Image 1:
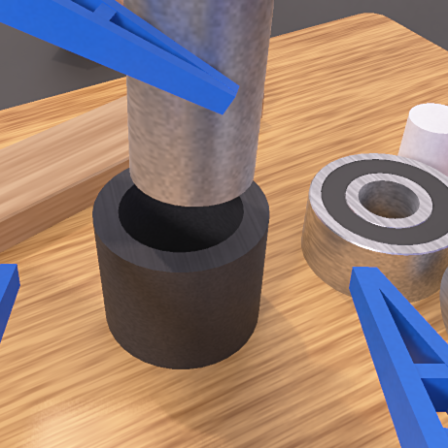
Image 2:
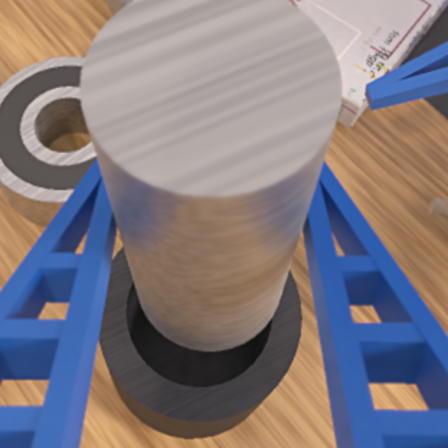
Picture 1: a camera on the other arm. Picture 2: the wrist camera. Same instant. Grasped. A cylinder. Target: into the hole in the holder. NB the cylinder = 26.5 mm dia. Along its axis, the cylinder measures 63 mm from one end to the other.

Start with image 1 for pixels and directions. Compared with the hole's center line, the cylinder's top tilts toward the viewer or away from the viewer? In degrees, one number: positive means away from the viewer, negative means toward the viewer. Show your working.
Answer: If it were straight, the cylinder would be seen about 53° from end-on
It's seen about 56° from end-on
Its top leans 56 - 53 = 3° away from the viewer, so its tip points toward the viewer
Answer: 3

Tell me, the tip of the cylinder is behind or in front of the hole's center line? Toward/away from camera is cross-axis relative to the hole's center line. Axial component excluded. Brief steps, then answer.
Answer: Image 1: tip at [192, 168], hole at [180, 208]
Image 2: tip at [209, 275], hole at [199, 309]
Let g be the gap along the axis, d the offset away from image 1's camera, and s the offset to the right in image 1
s ≈ 2.5 mm
In image 1 it looks 8.4 mm out along the axis: 0.76 g + 0.65 d - 0.01 s = 8.4
In image 2 it looks 0.6 mm across the axis (right is positive): -0.92 d - 0.4 s = 0.6
Solving: g = 12.6 mm, d = -1.7 mm
Answer: In front

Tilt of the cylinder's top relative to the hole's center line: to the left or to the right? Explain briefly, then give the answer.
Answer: Tip at [192, 168]
30 mm back along its center line: [197, 32]
If it were straight, that would be at [192, 36]
The difference has a component of 5.2 px to the right
At about 5.49 px/mm, that's 5.2 / 5.49 = 0.9 mm
Its top leans asin(0.9 / 30) = 2° that way, so its tip points to the left
Answer: Right
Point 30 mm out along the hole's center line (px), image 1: [179, 93]
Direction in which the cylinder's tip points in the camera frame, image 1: [-0.02, 0.77, 0.64]
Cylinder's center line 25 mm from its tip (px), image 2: [209, 222]
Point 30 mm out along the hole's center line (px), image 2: [209, 259]
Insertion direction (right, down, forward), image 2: [-0.06, 0.50, 0.86]
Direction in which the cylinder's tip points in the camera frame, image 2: [0.00, 0.52, 0.86]
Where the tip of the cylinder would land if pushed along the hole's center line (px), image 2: [205, 295]
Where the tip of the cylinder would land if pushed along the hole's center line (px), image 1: [191, 213]

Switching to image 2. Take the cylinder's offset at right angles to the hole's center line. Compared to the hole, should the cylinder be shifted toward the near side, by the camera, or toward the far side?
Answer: Toward the near side, 3.0 mm.

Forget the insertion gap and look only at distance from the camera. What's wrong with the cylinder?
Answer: Too far from the camera.
